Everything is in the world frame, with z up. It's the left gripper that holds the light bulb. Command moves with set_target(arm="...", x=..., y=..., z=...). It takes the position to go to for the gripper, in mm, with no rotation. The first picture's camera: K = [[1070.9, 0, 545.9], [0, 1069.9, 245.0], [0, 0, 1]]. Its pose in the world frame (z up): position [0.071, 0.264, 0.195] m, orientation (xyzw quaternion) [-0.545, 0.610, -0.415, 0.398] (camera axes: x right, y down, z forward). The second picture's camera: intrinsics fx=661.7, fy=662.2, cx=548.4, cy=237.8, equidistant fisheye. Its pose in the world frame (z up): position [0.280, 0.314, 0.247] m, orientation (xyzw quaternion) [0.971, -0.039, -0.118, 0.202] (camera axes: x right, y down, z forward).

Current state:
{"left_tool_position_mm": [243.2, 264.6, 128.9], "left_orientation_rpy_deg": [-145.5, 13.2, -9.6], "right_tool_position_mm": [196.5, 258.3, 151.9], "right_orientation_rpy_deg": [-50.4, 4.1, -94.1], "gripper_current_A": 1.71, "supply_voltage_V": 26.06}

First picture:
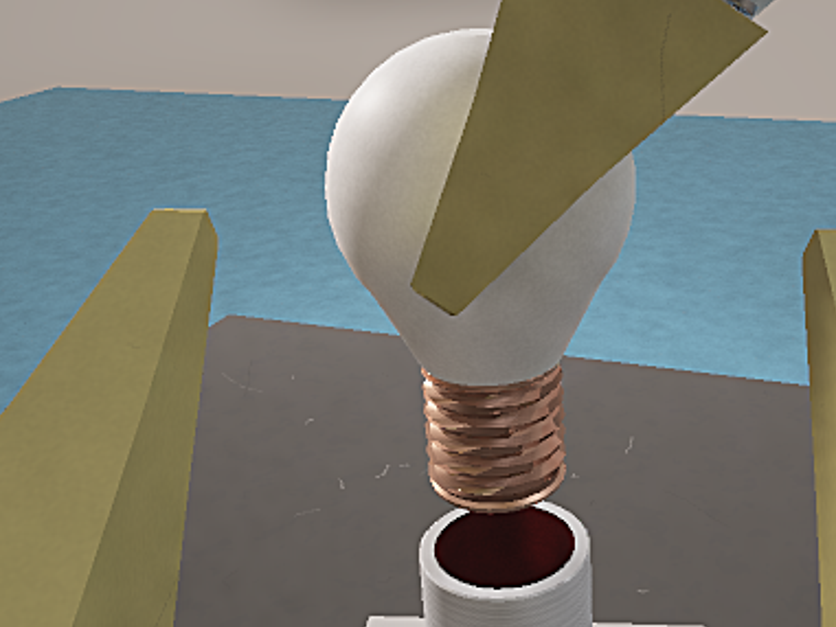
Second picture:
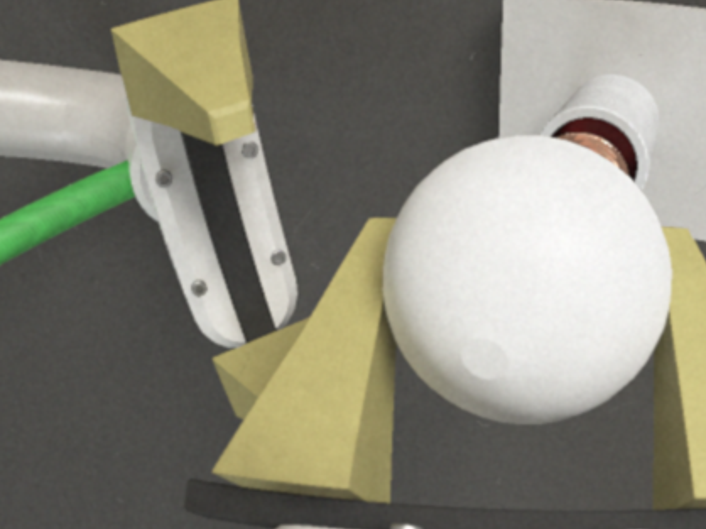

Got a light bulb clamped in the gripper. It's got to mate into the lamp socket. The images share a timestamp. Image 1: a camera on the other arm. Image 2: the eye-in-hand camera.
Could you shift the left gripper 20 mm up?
set_target(arm="left", x=243.2, y=264.6, z=148.9)
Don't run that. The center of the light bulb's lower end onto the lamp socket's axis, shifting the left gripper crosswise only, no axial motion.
set_target(arm="left", x=243.1, y=264.1, z=128.9)
